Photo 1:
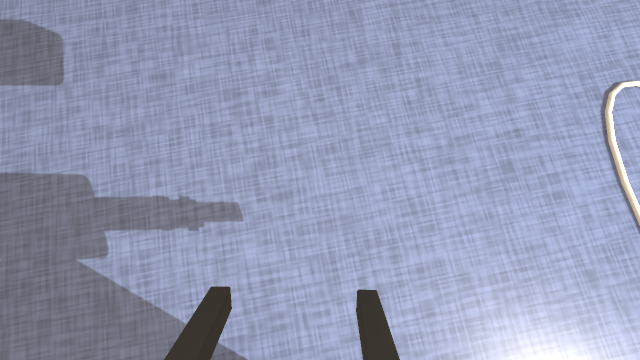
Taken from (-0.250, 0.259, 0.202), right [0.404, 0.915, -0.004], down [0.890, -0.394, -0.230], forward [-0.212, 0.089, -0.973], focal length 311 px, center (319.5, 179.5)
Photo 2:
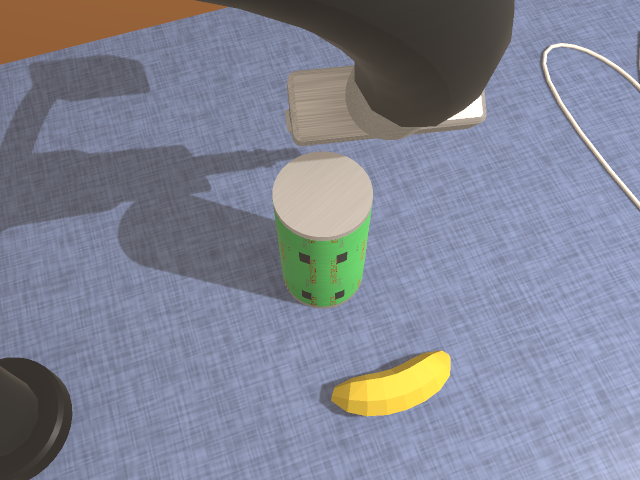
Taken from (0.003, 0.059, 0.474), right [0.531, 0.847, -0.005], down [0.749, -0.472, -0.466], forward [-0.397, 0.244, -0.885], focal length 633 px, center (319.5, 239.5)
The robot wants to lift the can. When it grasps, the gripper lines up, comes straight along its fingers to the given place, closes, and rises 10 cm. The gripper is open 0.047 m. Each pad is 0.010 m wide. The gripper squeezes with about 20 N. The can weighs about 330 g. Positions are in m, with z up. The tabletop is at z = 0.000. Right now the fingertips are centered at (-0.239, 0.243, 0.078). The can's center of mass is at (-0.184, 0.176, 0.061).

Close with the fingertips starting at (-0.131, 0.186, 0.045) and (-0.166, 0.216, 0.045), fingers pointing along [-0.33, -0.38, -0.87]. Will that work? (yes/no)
no
